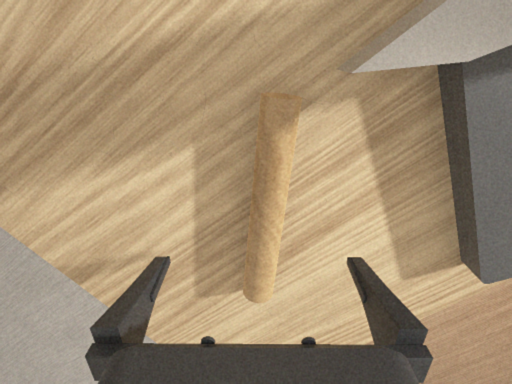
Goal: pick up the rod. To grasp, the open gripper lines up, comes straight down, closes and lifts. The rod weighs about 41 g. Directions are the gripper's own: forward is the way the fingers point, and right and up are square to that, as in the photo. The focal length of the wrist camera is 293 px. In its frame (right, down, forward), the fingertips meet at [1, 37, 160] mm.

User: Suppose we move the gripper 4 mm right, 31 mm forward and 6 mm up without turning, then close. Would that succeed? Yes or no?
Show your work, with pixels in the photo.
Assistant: Open fingertips: [189, 219] and [341, 219]
Their height above the table: 30 mm
Way in: clear.
Between the pads: nothing. They close 6 mm short of it.
Answer: No

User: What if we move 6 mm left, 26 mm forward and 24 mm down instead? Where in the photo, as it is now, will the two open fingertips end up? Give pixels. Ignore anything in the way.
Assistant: [176, 263] and [321, 264]

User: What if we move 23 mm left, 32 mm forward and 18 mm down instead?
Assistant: [153, 249] and [296, 250]
